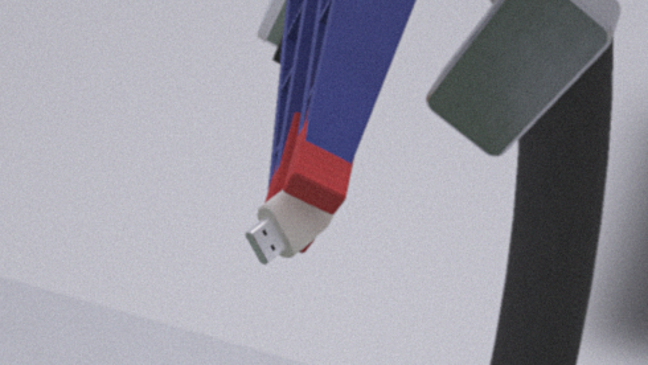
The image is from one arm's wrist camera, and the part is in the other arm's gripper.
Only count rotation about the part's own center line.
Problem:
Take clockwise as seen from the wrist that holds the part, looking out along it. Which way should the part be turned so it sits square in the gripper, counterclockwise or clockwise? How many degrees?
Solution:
clockwise, 26 deg
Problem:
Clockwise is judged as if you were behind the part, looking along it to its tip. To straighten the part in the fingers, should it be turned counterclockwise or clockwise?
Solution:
clockwise
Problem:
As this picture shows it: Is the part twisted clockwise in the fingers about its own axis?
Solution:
yes
